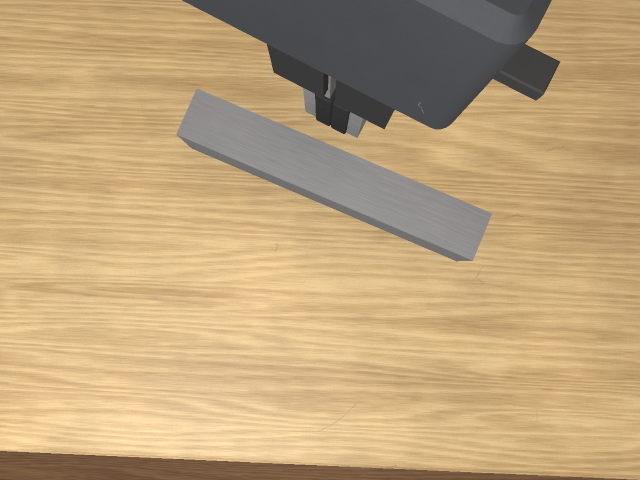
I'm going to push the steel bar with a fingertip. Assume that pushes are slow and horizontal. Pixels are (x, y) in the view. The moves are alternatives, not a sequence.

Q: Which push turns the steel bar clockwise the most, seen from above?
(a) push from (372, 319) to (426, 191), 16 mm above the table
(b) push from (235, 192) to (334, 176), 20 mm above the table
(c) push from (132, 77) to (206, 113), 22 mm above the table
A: (b)
